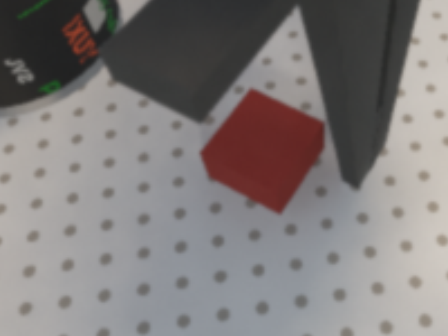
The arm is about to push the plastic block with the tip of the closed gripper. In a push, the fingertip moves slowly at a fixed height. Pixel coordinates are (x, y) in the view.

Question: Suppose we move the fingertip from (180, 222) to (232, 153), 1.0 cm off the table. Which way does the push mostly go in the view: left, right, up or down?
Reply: up

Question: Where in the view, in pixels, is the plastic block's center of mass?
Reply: (265, 150)

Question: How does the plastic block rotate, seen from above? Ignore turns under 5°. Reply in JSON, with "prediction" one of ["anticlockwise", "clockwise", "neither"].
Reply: {"prediction": "clockwise"}
